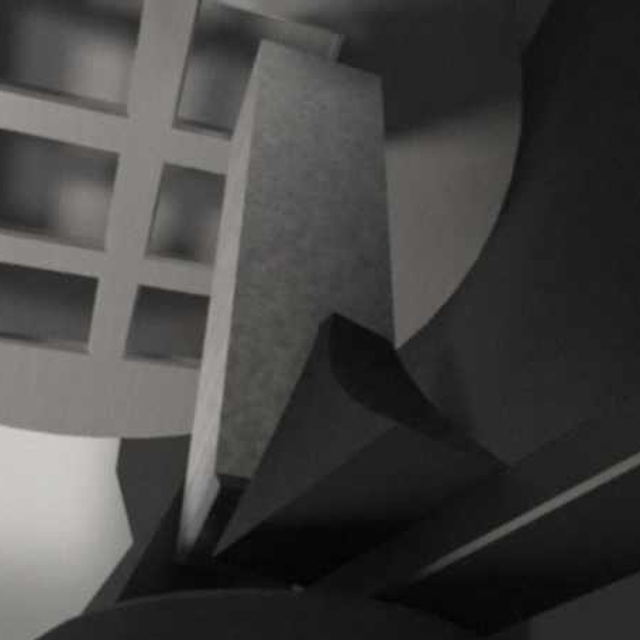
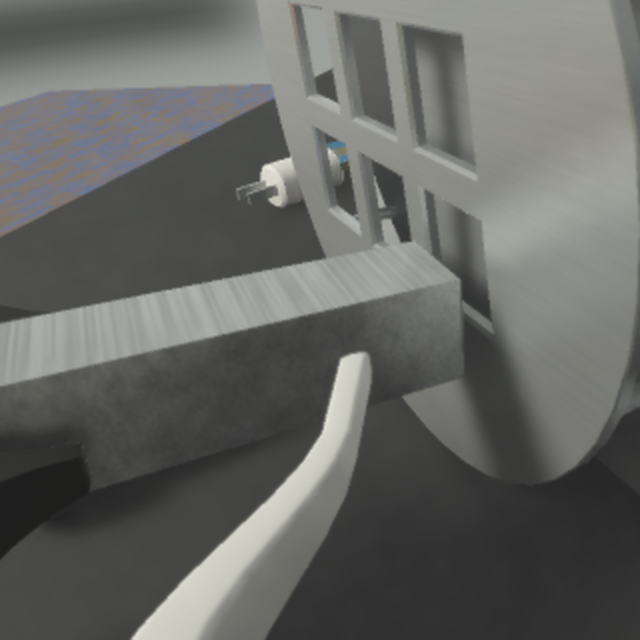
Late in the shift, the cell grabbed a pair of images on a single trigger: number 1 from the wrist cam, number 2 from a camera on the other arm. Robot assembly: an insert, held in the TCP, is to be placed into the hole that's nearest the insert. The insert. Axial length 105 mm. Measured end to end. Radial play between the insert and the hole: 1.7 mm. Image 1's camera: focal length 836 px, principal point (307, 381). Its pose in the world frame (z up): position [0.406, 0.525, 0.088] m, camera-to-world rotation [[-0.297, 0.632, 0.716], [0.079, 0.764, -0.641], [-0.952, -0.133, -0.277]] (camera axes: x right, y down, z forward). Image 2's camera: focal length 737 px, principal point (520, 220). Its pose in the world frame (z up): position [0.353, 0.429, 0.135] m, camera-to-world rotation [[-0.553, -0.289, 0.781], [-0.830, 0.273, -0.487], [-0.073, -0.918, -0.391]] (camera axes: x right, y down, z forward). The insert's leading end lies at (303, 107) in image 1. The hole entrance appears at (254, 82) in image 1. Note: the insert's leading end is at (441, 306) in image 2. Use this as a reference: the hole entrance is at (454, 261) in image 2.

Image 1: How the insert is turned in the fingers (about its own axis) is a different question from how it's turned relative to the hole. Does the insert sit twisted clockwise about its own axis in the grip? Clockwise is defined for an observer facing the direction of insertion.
no
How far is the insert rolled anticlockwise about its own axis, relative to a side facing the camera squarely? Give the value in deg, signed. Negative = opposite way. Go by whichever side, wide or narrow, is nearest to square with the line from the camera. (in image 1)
-15
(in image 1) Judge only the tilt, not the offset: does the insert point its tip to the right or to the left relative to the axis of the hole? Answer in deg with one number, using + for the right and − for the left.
6
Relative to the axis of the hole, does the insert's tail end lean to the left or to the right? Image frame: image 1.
left
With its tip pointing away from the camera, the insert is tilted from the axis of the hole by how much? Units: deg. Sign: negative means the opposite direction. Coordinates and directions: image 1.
-1
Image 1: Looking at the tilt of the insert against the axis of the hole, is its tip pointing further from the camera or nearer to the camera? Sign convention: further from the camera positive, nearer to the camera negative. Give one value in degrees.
-1
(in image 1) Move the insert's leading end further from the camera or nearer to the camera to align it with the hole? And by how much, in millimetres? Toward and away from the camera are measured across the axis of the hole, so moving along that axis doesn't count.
4.1 mm nearer
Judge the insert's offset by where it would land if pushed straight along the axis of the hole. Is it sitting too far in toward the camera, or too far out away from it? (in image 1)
Too far out away from it
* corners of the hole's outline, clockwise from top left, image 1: (202, 1), (339, 37), (299, 152), (175, 125)
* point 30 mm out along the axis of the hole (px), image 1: (260, 165)
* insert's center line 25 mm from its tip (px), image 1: (300, 179)
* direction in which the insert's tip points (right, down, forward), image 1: [0.02, -0.78, 0.62]
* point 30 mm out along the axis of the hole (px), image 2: (337, 301)
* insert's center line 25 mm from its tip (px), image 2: (342, 331)
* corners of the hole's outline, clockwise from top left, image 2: (420, 189), (479, 223), (491, 337), (433, 291)
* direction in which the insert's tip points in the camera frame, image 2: [0.86, -0.17, 0.48]
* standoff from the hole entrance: 4.9 mm
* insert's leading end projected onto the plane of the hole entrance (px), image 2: (458, 299)
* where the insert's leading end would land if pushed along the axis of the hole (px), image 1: (301, 94)
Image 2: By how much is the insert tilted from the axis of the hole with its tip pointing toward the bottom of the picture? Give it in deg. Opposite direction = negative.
6
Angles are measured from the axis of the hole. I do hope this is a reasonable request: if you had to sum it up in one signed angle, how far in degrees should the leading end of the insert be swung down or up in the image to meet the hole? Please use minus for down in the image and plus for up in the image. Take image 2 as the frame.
+6°
